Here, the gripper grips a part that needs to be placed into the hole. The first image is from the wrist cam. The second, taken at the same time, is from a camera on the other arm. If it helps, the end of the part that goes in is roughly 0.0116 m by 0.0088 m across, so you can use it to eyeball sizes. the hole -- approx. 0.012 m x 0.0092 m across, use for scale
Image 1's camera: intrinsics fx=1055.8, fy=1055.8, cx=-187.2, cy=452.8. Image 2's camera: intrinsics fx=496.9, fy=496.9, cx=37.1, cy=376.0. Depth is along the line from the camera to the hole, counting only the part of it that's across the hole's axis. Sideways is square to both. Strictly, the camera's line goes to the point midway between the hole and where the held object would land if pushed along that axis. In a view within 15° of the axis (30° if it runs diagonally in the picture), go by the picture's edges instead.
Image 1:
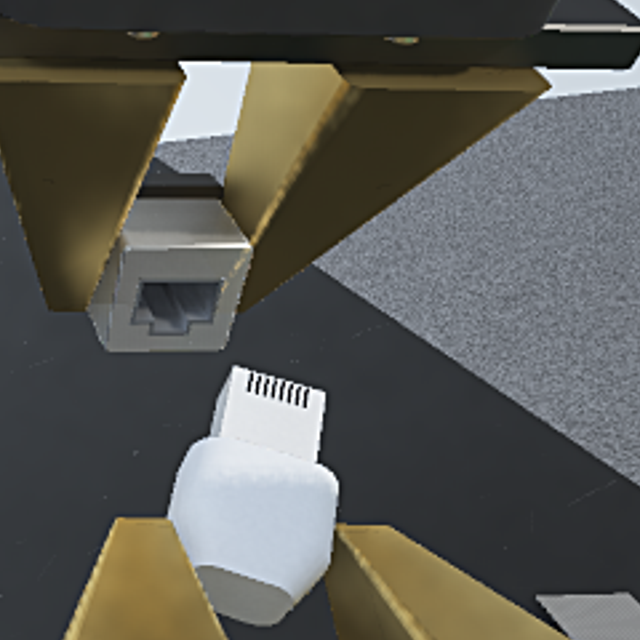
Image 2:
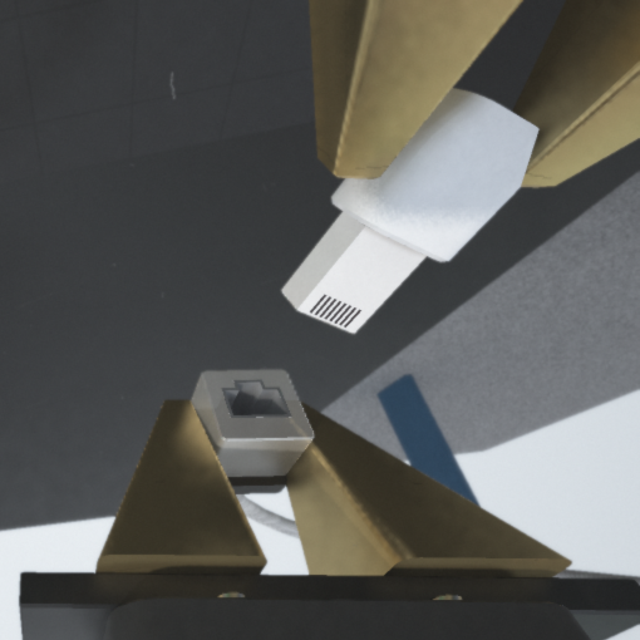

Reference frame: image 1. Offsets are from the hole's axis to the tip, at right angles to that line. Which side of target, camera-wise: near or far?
Near.
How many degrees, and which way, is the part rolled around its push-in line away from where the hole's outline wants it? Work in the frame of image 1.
4° clockwise.
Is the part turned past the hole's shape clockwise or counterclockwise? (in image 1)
clockwise
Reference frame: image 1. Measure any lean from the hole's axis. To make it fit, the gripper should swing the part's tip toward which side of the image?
Left
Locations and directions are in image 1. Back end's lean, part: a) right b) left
b
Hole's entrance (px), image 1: [176, 301]
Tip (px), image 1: [270, 394]
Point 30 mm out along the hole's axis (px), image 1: [239, 416]
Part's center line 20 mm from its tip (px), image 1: [249, 510]
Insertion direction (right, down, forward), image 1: [-0.02, -0.64, 0.77]
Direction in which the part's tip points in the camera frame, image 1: [0.37, -0.73, 0.57]
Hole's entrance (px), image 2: [255, 402]
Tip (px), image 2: [316, 312]
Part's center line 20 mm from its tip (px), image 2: [412, 200]
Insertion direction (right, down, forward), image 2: [0.01, 0.64, 0.77]
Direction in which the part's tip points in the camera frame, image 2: [-0.38, 0.74, 0.56]
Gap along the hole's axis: 32 mm
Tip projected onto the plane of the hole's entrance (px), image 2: [253, 422]
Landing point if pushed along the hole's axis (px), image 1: [197, 271]
